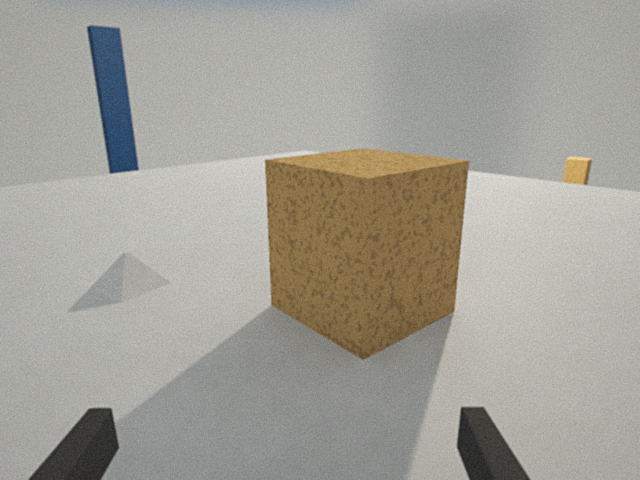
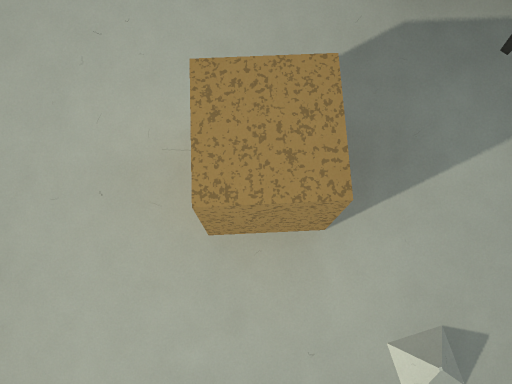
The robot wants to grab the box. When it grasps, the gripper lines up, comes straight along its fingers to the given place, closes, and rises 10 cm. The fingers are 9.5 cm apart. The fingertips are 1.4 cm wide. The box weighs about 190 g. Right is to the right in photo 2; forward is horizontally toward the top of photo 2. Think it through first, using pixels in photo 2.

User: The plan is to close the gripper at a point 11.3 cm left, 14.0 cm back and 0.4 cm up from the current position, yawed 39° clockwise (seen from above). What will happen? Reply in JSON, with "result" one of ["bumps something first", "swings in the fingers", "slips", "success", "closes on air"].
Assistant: Open fingertips: (277, 127) and (315, 268)
Their height above the table: 5.3 cm
Way in: a finger hits the box at (328, 102).
Answer: {"result": "bumps something first"}
